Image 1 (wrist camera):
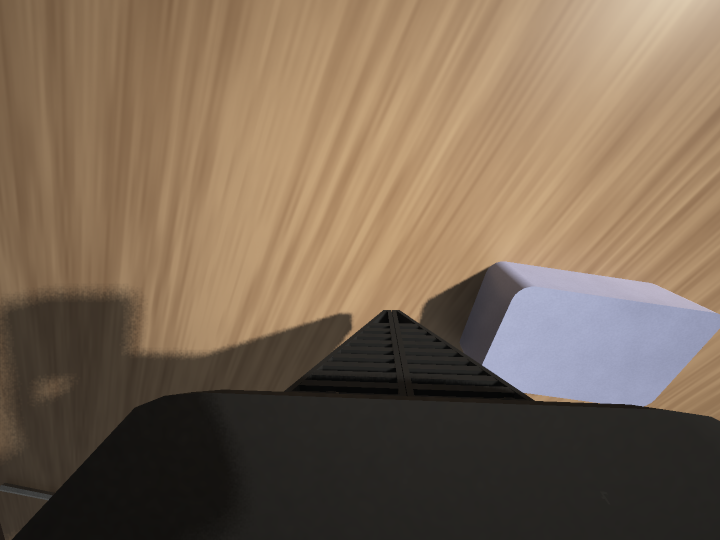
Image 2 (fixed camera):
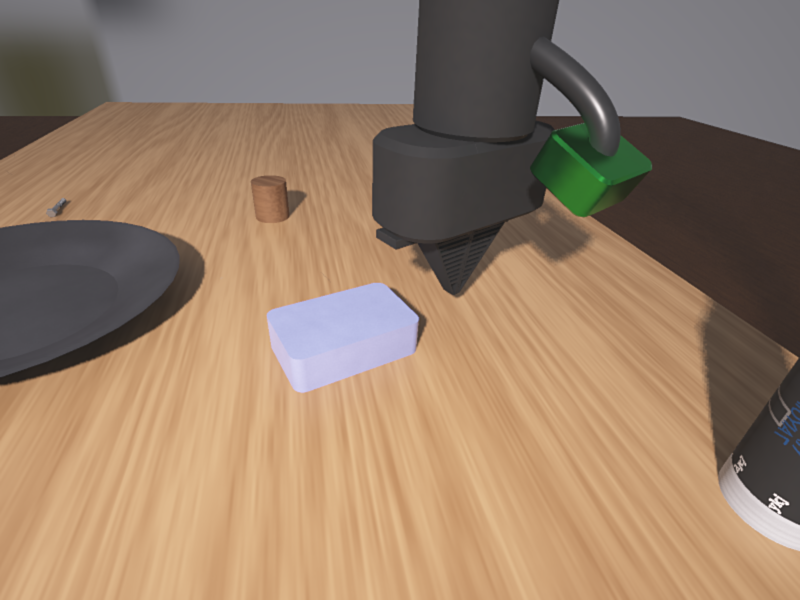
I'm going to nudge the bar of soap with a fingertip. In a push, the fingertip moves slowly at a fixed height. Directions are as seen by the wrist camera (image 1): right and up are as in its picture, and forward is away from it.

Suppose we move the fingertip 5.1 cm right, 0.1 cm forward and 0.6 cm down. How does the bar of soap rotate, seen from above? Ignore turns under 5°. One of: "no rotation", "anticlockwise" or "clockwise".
no rotation

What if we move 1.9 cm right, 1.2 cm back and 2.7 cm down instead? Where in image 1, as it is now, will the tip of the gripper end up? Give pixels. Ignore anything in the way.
[442, 392]

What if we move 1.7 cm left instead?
[352, 319]
